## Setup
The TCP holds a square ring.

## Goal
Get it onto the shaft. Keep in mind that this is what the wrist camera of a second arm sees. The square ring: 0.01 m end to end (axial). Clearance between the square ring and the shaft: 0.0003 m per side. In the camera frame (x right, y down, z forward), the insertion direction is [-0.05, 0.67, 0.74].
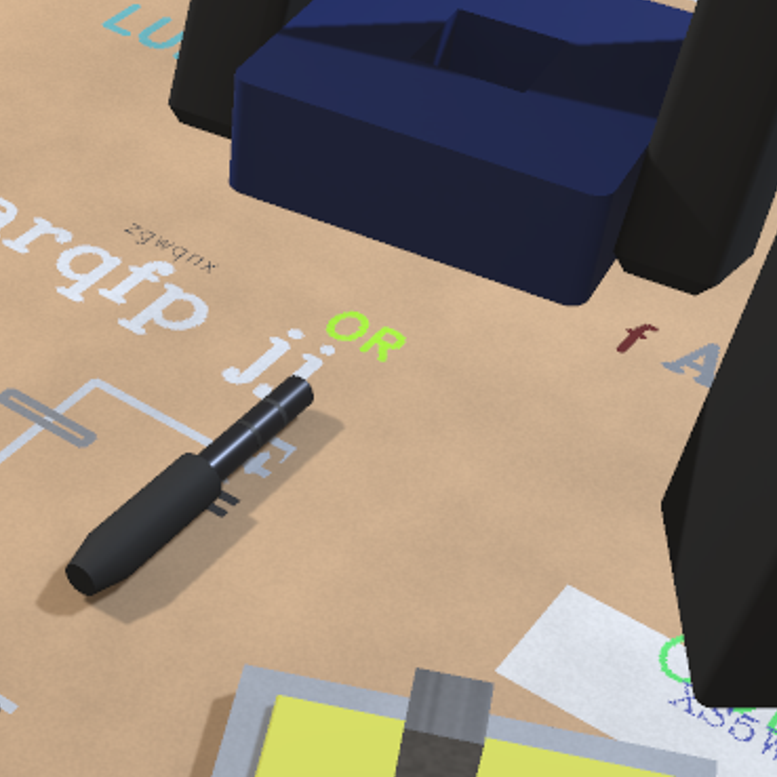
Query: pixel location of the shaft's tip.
(449,705)
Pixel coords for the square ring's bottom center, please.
(471,159)
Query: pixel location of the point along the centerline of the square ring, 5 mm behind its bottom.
(480,104)
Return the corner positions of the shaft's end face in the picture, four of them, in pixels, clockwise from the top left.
(416,667), (494,683), (484,744), (403,728)
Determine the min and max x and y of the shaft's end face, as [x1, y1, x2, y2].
[403, 667, 494, 744]
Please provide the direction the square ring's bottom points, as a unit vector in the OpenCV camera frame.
[-0.06, 0.70, 0.71]
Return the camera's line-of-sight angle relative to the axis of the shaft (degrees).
39
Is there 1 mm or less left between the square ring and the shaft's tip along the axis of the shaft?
No
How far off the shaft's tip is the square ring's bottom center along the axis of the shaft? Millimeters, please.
65.9 mm
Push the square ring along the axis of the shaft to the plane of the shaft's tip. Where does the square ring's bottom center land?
(383,675)
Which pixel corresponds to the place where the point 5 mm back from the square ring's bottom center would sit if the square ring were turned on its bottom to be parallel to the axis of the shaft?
(480,105)
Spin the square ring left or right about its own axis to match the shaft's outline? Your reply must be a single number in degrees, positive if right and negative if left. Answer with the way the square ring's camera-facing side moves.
+15
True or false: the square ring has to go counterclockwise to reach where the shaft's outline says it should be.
True.
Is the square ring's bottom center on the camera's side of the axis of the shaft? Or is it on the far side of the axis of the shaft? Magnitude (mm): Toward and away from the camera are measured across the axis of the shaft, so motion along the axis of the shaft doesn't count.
2.4 mm to the far side
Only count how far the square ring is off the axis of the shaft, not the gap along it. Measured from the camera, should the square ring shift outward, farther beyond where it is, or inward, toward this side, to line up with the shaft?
Inward
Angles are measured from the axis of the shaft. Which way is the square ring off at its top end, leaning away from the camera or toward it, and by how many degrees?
Away from the camera, 2°
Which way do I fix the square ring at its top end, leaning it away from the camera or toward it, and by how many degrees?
Toward the camera, 2°
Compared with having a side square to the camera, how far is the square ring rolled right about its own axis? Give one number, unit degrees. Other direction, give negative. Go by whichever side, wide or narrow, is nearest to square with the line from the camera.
-17
